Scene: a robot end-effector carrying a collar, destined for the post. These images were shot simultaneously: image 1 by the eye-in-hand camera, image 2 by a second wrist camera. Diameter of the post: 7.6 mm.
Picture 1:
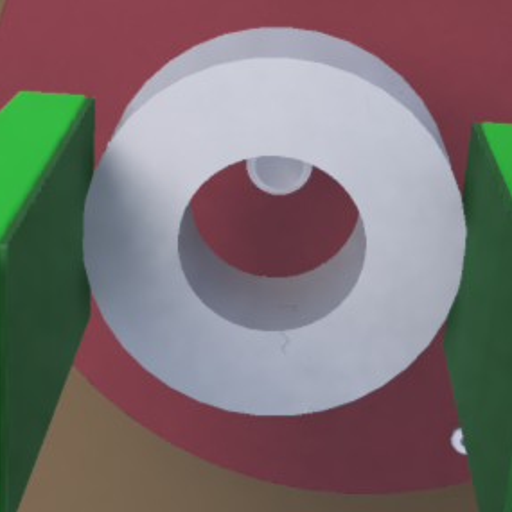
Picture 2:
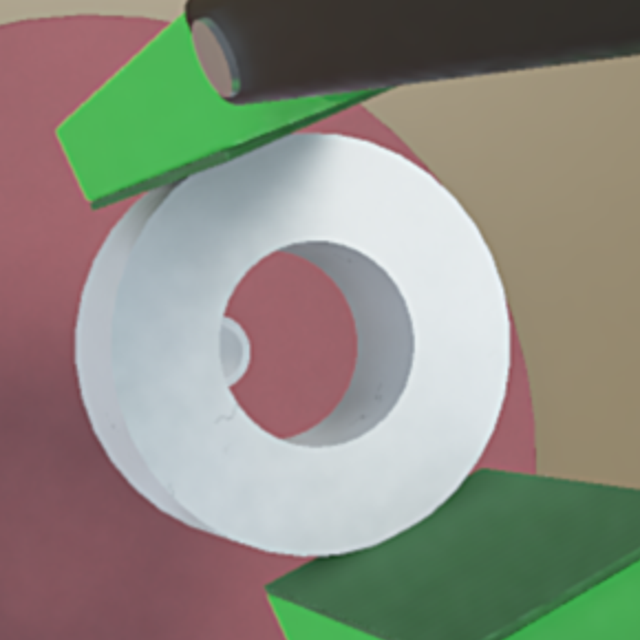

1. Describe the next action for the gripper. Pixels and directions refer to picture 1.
It's lined up and straight, so slide it straight on.
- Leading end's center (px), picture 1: (274, 198)
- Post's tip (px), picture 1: (279, 166)
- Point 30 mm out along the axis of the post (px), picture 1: (272, 260)
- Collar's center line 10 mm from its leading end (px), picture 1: (272, 230)
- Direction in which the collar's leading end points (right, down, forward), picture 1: [0.10, -0.36, 0.93]
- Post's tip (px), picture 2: (217, 352)
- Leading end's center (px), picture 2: (268, 345)
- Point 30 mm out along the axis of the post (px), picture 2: (313, 351)
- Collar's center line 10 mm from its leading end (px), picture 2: (303, 344)
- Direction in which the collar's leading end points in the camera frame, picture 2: [-0.37, 0.02, 0.93]
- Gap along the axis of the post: 1.47 cm
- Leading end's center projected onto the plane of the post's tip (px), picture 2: (224, 346)
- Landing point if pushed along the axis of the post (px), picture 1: (278, 158)

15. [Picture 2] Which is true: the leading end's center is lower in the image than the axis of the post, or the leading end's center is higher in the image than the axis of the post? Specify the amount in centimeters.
0.06 cm higher

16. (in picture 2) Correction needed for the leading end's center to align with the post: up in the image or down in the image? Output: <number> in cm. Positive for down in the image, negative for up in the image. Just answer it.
0.06
